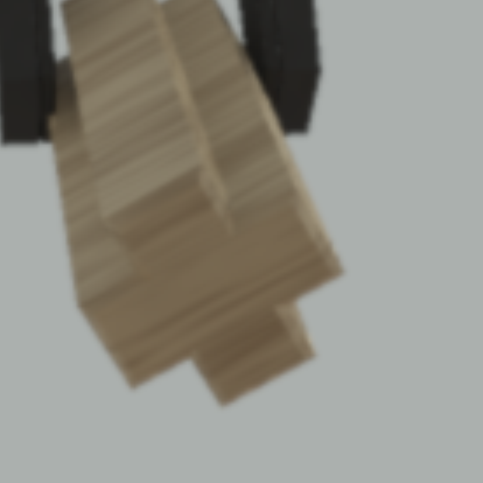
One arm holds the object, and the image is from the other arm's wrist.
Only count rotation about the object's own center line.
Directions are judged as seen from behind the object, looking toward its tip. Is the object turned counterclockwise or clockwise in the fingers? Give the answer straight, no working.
Clockwise
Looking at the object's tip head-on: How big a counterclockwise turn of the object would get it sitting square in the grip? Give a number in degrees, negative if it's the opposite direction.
-29
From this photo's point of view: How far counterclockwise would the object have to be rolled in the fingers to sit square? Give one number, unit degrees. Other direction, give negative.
-29
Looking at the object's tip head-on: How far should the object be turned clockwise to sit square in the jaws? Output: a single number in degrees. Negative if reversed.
29
